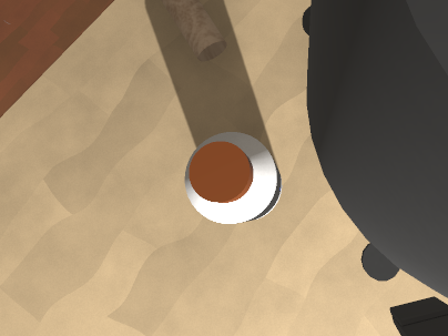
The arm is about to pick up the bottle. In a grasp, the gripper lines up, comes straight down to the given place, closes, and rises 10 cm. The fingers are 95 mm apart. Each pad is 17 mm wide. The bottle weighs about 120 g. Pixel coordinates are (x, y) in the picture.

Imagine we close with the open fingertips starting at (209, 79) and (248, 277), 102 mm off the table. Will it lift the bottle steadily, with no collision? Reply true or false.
true
